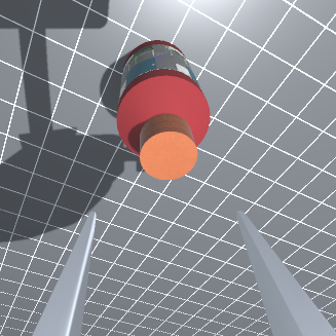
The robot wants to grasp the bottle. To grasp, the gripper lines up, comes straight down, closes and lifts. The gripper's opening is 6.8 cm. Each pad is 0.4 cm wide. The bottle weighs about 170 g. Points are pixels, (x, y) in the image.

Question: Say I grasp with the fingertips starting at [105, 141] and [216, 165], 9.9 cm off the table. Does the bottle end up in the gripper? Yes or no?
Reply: No
